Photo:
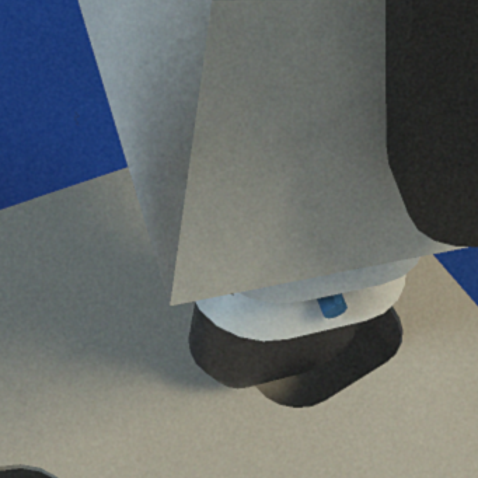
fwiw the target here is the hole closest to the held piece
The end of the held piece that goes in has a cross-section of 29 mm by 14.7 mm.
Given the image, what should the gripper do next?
Twist the held piece 16° counterclockwise, as seen from its rear end. Shift the held piece 9.5 mm right and 7.2 mm to the far side. Then slide it straight in.
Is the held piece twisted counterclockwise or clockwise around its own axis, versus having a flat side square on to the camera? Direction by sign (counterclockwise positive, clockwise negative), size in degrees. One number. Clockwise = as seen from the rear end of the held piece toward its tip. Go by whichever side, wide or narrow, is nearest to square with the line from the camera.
34
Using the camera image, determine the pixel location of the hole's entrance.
[327, 343]
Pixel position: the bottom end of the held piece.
[267, 353]
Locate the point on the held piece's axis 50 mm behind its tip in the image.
[329, 171]
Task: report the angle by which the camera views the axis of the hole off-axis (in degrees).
32°
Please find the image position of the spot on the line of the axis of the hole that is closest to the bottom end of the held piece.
[329, 339]
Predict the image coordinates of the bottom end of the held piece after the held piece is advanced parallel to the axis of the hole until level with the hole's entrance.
[266, 357]
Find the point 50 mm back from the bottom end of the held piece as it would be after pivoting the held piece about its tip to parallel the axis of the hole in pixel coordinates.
[329, 171]
